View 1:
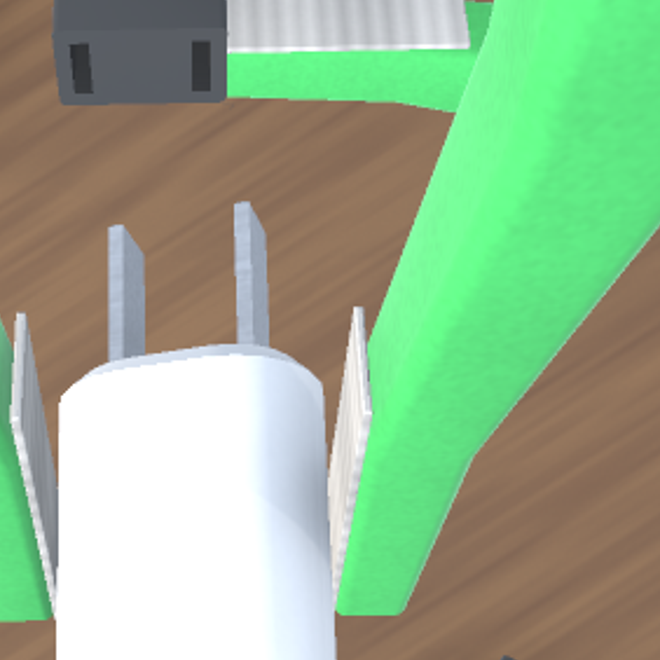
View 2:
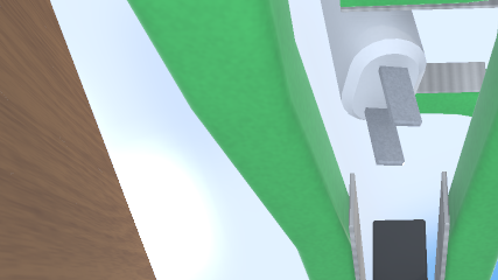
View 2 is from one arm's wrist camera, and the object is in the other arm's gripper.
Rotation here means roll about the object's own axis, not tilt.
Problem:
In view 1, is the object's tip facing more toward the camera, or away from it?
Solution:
away
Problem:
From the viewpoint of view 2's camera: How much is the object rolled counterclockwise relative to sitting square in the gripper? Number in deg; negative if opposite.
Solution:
-17
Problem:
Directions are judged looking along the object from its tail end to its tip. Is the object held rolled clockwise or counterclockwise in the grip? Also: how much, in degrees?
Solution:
17 deg counterclockwise
